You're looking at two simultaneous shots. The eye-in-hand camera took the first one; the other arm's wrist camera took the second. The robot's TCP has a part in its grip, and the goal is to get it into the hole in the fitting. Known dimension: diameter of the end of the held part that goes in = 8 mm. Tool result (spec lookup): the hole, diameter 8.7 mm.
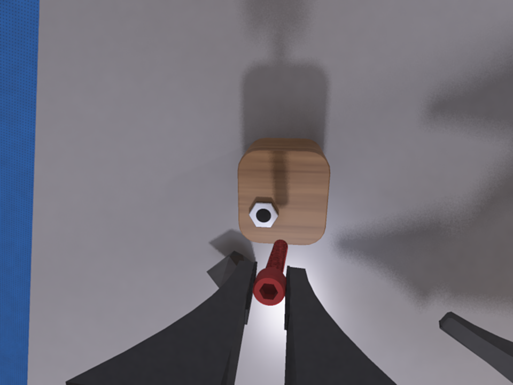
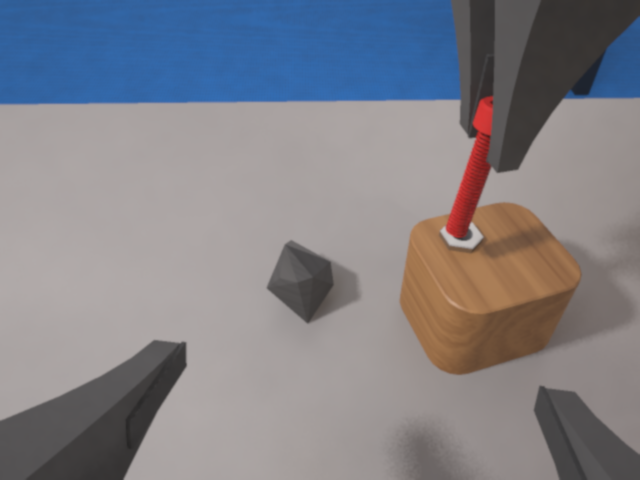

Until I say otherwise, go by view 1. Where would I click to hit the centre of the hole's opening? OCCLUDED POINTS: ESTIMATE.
[263, 215]
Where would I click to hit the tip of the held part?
[280, 246]
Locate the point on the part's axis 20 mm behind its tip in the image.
[276, 261]
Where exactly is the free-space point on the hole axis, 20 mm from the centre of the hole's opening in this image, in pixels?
[260, 231]
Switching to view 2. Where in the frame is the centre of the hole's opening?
[461, 233]
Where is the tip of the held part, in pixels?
[455, 231]
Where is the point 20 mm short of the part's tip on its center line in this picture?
[472, 184]
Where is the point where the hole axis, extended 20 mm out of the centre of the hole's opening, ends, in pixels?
[471, 194]
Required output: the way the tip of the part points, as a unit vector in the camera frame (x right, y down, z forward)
[-0.14, 0.78, 0.61]
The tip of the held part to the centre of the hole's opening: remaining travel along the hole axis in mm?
14.1 mm
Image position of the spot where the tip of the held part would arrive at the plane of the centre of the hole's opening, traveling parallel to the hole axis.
[449, 258]
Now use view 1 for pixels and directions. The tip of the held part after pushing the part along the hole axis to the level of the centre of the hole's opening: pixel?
[281, 234]
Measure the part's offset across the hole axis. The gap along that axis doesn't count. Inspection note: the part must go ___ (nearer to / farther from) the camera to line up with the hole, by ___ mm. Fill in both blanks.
Nearer to, 9.9 mm
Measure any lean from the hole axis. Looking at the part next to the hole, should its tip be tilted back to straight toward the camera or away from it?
Its tip should be tilted back toward the camera.
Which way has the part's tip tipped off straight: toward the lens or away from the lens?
Away from the lens, by 8°.
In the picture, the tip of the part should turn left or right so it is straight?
left
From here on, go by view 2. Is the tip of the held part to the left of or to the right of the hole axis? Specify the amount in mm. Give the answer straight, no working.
2.3 mm left
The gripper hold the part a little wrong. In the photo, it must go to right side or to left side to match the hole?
Right side
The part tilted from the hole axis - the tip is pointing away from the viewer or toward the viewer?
toward
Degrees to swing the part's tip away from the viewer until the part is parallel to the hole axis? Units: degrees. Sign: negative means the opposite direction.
8
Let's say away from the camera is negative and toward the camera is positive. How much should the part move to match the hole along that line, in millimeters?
-15.0 mm
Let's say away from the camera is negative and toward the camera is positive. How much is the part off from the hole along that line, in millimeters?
+15.0 mm
